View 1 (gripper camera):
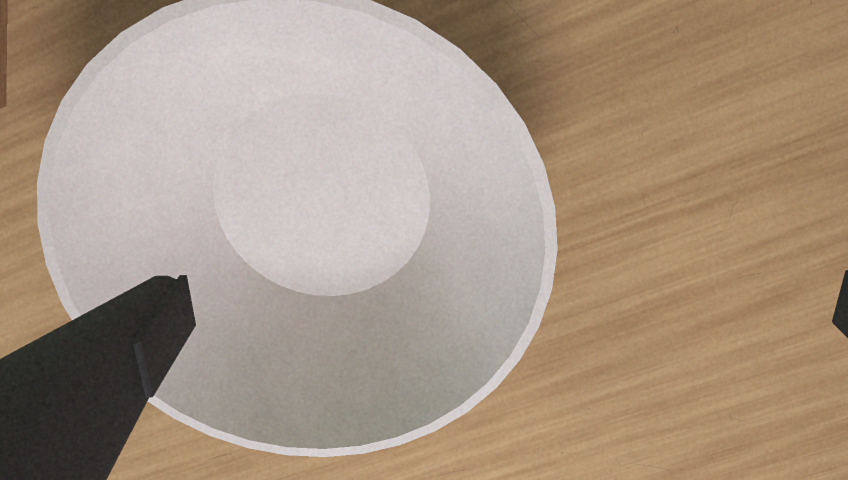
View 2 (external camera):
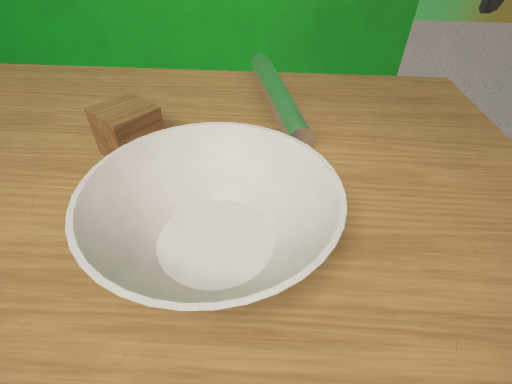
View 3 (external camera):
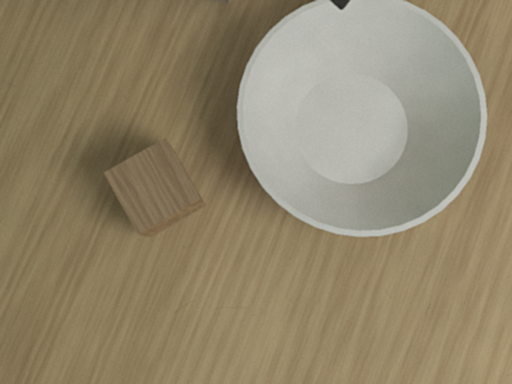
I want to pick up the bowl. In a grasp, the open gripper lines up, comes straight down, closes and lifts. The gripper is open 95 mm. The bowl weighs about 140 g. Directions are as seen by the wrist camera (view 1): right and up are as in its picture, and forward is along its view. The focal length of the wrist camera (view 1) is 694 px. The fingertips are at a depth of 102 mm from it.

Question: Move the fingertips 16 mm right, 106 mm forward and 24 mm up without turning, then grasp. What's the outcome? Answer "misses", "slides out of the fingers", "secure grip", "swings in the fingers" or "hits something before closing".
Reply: swings in the fingers
